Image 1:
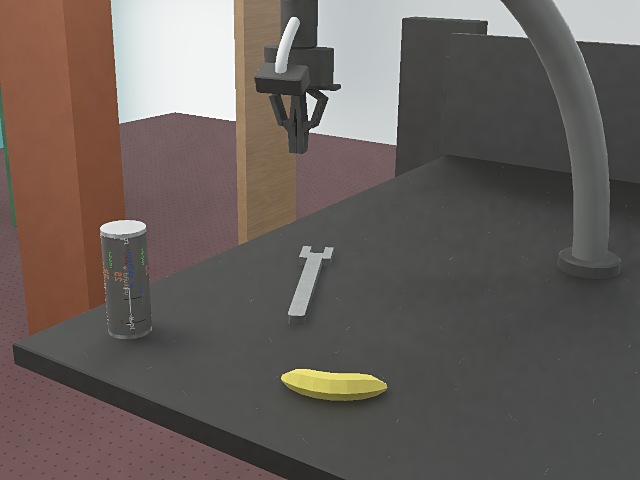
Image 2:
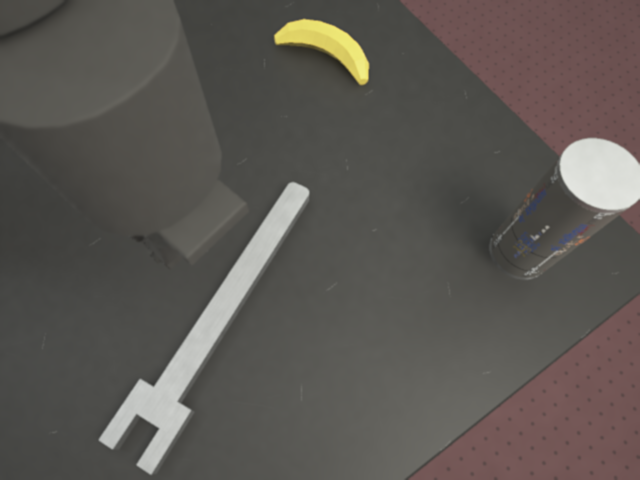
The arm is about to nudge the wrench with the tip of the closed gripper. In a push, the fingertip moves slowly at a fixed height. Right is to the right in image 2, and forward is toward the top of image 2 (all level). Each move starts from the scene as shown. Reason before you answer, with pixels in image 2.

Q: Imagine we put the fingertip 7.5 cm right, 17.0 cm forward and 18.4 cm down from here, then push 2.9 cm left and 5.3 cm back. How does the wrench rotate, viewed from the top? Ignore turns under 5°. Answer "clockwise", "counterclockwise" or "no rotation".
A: Center of mass: [216, 319]
Path: [323, 155] to [292, 204]
Looking along the push, its line passes 0.1 cm left of the center of mass.
That leaves almost no lever to turn it.
Answer: no rotation

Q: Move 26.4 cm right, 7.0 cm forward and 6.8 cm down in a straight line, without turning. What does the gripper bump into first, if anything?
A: Path of the gripper's tip: [171, 241] to [613, 186]
Height above the table: 19.0 cm to 12.2 cm
After 23.2 cm, a finger hits the can at [567, 186].
Answer: The can

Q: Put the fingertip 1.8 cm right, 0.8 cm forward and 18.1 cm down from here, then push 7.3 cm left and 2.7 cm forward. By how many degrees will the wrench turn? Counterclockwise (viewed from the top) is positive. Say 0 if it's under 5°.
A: Center of mass: [216, 319]
Path: [254, 319] to [169, 288]
Looking along the push, its line passes 1.1 cm right of the center of mass.
Pushing on the right turns it counterclockwise.
Answer: 30
